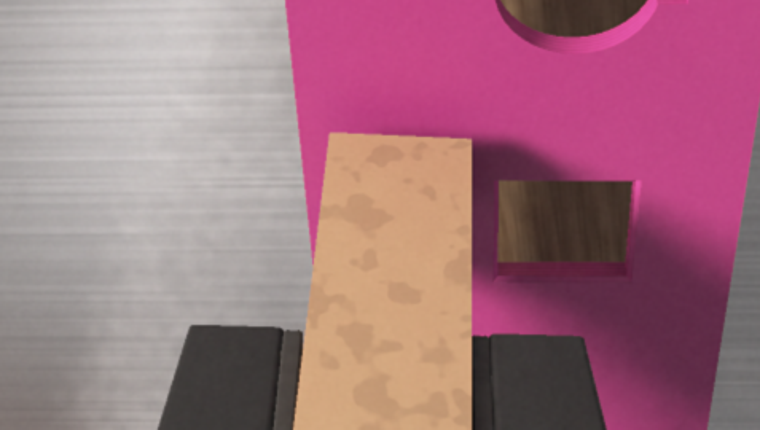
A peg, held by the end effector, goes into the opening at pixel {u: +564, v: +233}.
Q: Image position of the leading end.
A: (398, 186)
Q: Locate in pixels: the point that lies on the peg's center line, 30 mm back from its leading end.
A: (386, 391)
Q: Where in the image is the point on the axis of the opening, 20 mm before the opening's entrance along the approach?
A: (574, 357)
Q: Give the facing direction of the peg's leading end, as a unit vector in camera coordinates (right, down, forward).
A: [0.05, -0.62, 0.78]
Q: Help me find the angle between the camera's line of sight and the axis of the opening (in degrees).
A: 45 deg
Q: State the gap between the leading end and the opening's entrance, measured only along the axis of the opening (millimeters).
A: 4 mm
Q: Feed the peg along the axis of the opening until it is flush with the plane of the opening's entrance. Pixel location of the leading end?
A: (400, 164)
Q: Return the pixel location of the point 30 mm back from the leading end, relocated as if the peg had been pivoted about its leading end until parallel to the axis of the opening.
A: (386, 387)
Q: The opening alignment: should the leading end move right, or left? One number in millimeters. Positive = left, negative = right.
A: -20
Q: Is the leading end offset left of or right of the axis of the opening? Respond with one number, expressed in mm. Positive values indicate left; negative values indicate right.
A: 20
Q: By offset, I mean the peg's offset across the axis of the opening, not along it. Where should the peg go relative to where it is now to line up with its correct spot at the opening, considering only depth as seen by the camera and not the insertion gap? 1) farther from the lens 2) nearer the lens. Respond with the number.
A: 1
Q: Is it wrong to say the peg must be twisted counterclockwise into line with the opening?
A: No
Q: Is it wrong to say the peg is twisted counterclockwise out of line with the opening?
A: Yes
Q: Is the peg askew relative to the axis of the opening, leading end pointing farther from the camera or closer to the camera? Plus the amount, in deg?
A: Closer, 1 deg
